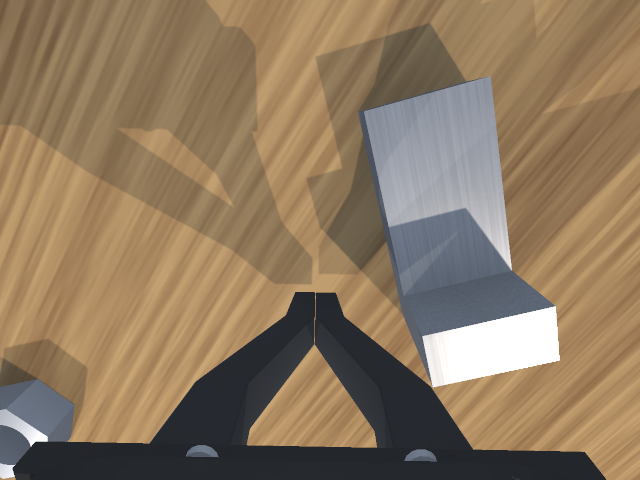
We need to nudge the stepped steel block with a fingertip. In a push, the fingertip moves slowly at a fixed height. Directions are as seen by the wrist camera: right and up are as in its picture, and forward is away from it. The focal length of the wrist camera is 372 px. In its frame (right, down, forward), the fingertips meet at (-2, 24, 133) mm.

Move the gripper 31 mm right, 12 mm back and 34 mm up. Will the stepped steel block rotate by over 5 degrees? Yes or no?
Yes
